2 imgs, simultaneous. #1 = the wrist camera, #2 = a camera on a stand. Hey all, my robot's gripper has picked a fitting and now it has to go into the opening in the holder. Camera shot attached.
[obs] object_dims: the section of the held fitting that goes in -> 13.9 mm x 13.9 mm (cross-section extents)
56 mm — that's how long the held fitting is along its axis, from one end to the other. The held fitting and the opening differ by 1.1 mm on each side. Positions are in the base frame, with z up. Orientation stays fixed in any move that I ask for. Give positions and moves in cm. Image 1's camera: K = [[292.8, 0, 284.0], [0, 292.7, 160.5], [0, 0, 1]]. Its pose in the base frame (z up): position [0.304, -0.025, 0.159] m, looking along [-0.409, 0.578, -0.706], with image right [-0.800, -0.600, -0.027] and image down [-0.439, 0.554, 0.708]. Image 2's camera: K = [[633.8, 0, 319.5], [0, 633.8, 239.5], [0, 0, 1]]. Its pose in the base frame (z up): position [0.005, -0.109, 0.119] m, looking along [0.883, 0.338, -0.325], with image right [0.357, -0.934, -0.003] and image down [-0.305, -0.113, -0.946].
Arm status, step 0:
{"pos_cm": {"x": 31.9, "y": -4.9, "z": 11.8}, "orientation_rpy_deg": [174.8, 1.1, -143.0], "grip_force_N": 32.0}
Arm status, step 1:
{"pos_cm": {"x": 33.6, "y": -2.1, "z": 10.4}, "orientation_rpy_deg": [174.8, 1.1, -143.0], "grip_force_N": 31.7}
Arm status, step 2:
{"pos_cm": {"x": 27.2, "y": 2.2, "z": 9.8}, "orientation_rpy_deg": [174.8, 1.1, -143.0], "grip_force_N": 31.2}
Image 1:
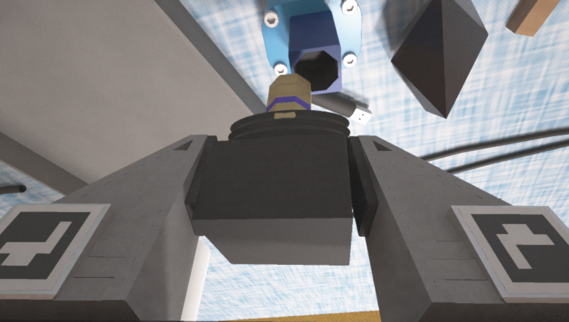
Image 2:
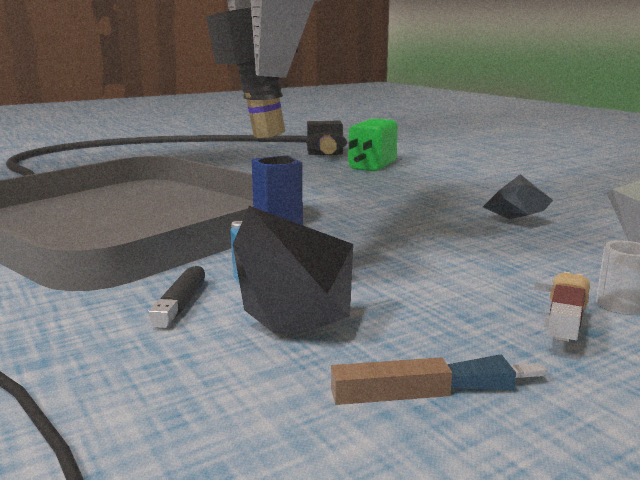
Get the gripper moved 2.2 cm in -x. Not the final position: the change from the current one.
{"x": -2.2, "y": 0.0, "z": 0.0}

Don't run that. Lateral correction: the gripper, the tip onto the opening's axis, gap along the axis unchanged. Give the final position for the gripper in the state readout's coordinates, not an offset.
{"x": 26.5, "y": 1.6, "z": 9.8}

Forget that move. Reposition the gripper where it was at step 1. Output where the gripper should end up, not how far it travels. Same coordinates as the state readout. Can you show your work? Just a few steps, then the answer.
Now at {"x": 27.2, "y": 2.2, "z": 9.8}
Move by {"x": 6.4, "y": -4.3, "z": 0.6}
x: 27.2 + 6.4 = 33.6
y: 2.2 - 4.3 = -2.1
z: 9.8 + 0.6 = 10.4
=> {"x": 33.6, "y": -2.1, "z": 10.4}
